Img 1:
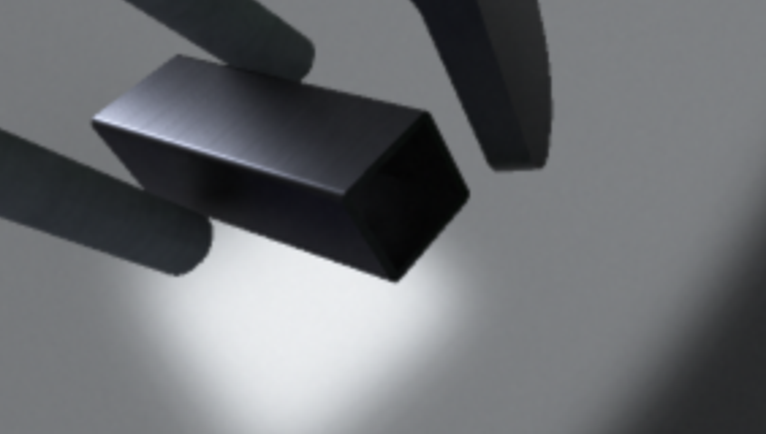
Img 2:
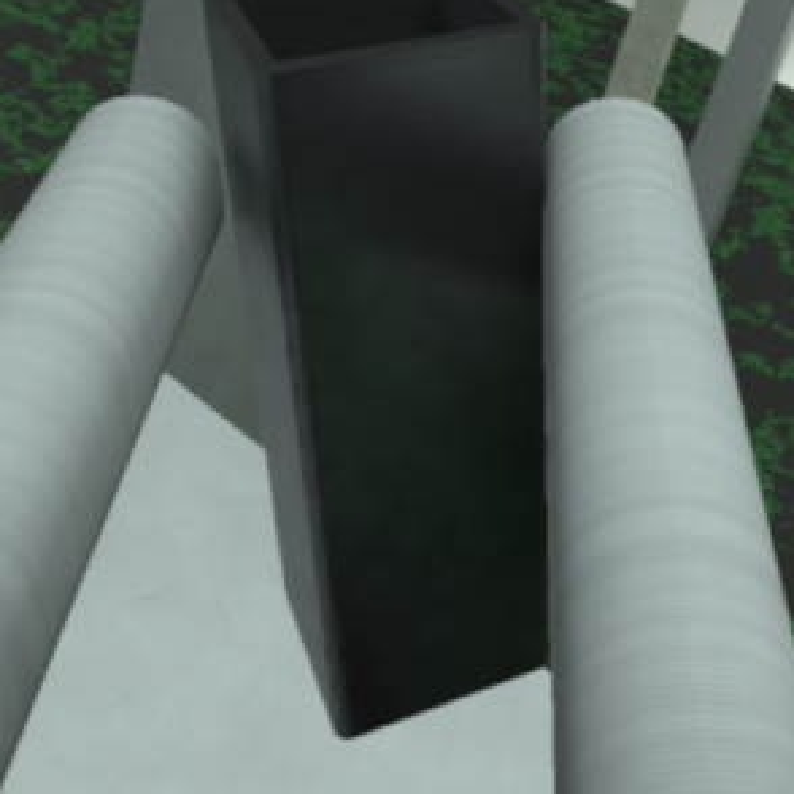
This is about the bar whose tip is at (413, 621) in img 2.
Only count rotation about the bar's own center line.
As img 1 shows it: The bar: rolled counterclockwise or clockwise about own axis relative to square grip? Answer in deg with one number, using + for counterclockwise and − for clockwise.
-23
